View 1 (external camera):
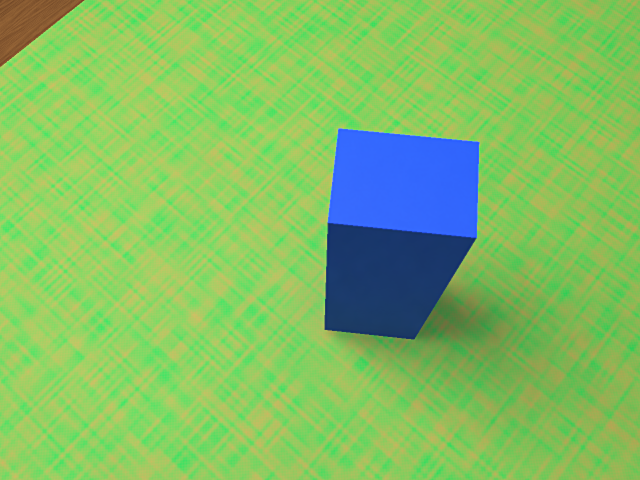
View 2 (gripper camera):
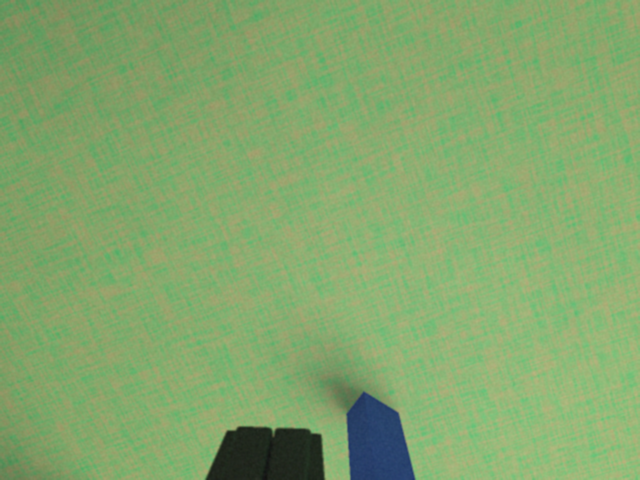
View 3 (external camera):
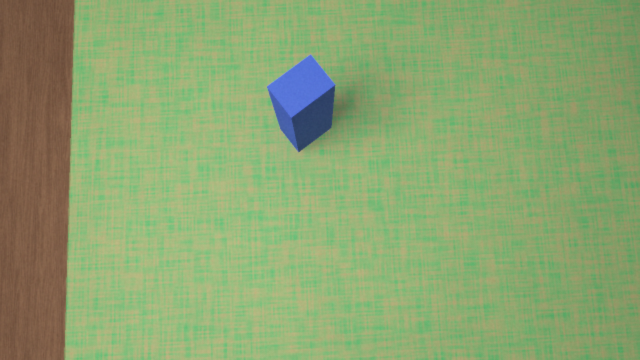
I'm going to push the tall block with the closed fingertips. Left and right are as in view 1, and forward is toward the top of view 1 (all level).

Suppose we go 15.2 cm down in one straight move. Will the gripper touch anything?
No
